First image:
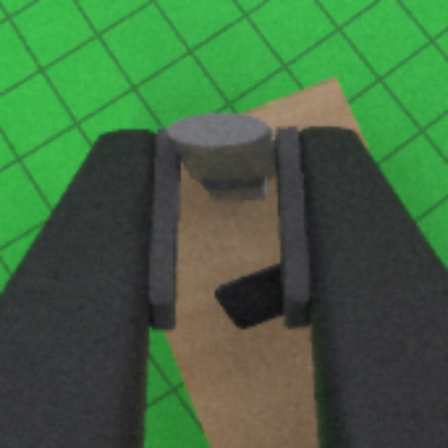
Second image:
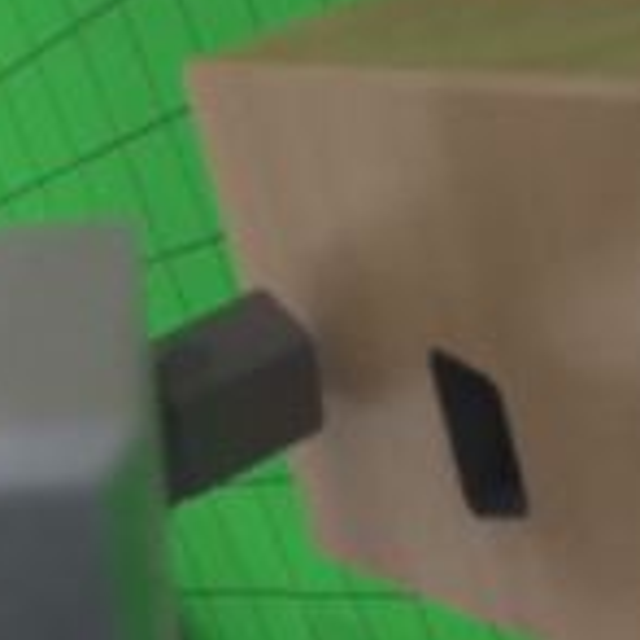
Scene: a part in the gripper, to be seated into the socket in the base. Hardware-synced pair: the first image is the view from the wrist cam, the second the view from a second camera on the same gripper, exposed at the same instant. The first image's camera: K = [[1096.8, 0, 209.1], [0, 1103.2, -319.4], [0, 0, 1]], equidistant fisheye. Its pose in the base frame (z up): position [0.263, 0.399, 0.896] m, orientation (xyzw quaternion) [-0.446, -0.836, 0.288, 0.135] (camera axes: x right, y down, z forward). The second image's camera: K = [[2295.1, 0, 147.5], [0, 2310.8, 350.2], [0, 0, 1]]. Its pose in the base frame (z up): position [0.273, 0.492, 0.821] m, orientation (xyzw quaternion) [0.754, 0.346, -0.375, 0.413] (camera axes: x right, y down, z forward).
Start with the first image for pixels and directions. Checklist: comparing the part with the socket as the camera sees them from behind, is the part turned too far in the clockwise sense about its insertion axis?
Yes

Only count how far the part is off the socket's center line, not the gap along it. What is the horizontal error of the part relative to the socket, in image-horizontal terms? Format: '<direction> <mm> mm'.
left 2.3 mm

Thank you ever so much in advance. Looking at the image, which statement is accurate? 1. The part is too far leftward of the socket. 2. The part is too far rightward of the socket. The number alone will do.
1

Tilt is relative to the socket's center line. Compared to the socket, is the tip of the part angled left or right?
Right.

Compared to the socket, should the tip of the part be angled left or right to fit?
Left.

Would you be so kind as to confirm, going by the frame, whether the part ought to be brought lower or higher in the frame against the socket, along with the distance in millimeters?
Lower, 13.8 mm

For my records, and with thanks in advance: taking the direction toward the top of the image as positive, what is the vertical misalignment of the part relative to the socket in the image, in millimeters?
+13.8 mm

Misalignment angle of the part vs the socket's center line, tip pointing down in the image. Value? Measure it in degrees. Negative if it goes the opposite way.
-1
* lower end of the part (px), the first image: (238, 180)
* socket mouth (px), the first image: (259, 297)
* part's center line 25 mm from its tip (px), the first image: (219, 133)
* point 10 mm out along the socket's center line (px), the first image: (260, 289)
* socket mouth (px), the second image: (480, 440)
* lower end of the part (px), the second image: (294, 364)
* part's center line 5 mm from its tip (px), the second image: (217, 404)
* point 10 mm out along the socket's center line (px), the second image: (312, 520)
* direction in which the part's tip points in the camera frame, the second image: [0.84, -0.42, 0.35]
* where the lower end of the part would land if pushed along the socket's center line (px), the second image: (322, 351)
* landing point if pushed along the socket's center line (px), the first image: (238, 183)
